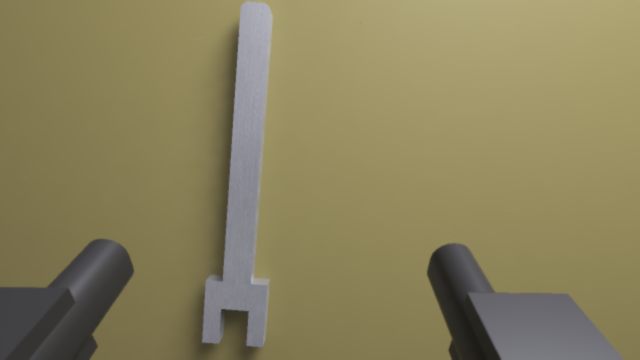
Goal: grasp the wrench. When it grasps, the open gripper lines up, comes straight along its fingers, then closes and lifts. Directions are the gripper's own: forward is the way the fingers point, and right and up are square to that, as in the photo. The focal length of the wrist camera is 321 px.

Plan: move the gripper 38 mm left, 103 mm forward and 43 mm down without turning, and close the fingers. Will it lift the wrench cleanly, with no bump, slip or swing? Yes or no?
Yes

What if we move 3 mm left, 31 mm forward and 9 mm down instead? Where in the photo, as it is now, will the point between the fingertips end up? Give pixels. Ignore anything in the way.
[281, 221]
